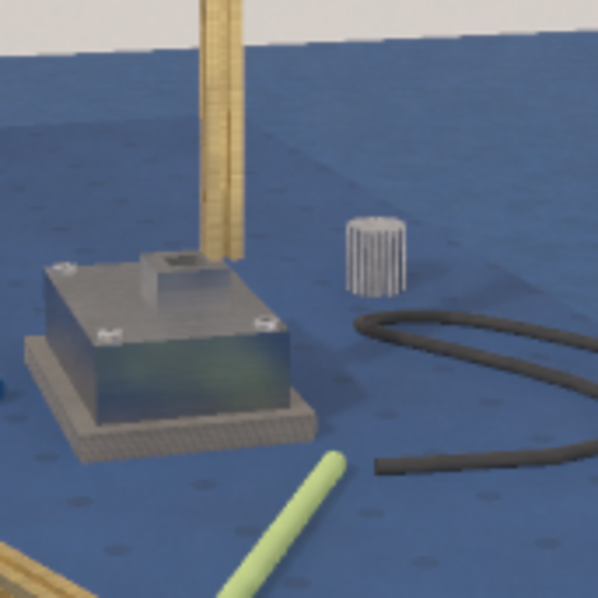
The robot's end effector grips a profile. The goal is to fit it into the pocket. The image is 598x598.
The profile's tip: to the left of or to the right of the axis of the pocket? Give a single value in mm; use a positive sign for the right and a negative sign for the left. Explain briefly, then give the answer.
Tip at (222, 255), pocket at (184, 260)
Gap along the axis ≈ 3.9 mm
Pushed straight in, it lands at (222, 268)
Its miss has a component of 37.7 px to the right
Scale that way ≈ 3.5 px/mm
Offset = 37.7 / 3.5 = 10.8 mm
=> +10.8
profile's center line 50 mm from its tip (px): (221, 80)
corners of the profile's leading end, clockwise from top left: (201, 252), (235, 250), (243, 259), (208, 261)
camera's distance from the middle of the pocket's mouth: 60.3 cm
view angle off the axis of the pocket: 74 degrees
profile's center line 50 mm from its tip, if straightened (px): (221, 80)
